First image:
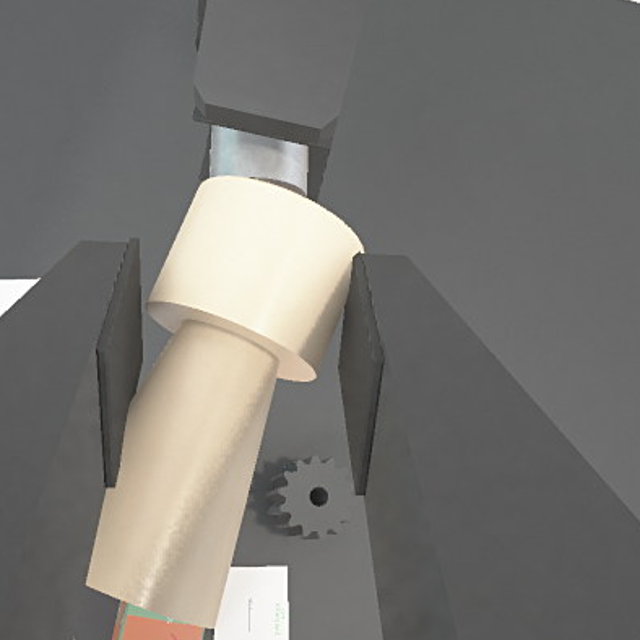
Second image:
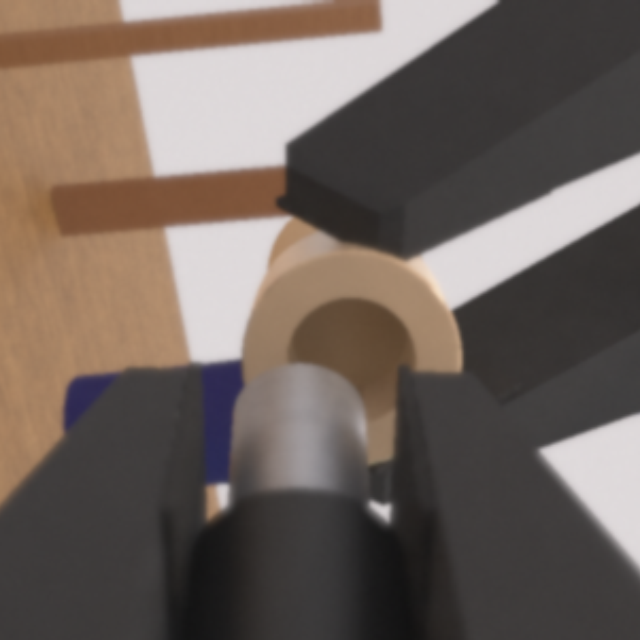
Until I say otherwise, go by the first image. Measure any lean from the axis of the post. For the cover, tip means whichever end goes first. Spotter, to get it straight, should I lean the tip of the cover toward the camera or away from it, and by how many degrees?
Toward the camera, 2°
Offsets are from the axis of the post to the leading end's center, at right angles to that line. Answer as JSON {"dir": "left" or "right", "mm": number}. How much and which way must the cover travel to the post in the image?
{"dir": "left", "mm": 3}
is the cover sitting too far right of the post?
yes
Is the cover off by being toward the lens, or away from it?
Toward the lens, 5 mm.
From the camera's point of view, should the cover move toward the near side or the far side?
Toward the far side.
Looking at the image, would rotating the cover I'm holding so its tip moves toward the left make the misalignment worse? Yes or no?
No
